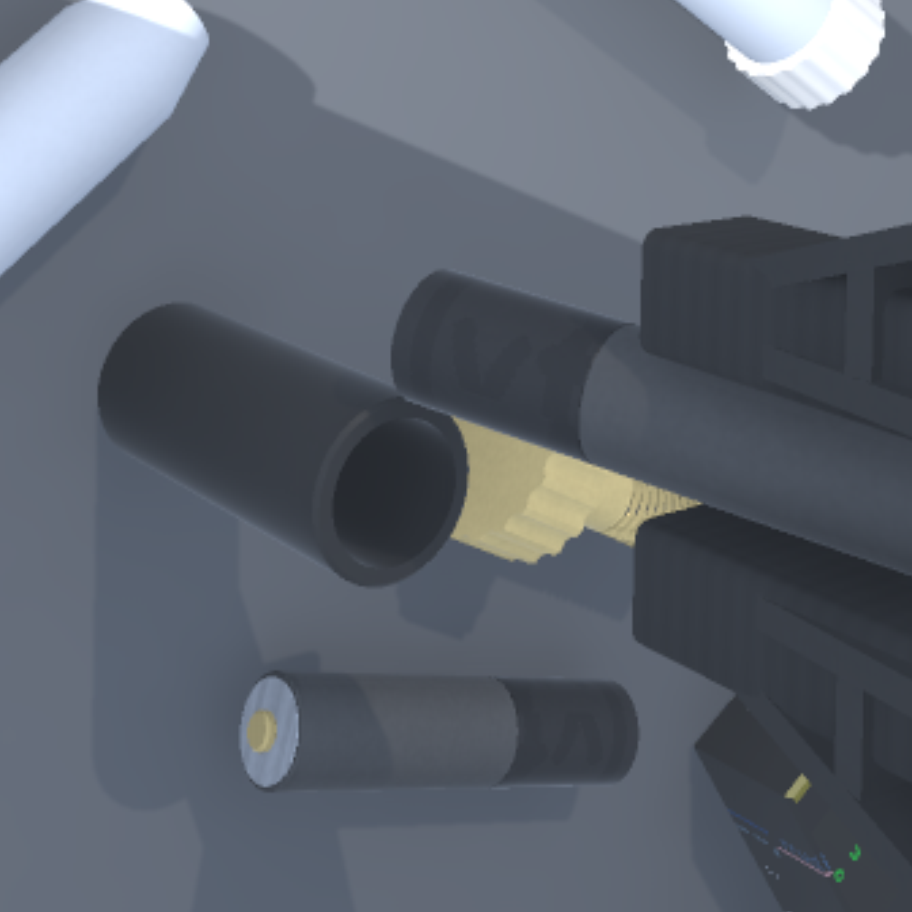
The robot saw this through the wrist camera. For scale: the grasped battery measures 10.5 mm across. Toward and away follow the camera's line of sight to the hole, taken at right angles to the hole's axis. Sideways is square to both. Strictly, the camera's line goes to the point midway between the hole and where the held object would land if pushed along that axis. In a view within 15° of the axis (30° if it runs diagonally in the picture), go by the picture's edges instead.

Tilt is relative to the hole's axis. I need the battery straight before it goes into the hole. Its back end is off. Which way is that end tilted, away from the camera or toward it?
Away from the camera.
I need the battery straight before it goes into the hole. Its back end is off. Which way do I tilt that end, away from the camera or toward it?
Toward the camera.
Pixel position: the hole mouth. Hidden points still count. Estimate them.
(395, 492)
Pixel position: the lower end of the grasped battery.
(428, 334)
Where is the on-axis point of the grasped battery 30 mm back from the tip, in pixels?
(771, 444)
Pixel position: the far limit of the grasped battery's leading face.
(458, 350)
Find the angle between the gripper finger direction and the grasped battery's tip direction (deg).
19°
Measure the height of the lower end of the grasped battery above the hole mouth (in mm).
1.7 mm
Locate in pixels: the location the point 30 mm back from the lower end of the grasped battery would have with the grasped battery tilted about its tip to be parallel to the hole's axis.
(689, 430)
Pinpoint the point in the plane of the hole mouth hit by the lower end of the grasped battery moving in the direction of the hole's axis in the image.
(415, 329)
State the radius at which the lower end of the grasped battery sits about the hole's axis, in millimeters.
12.7 mm
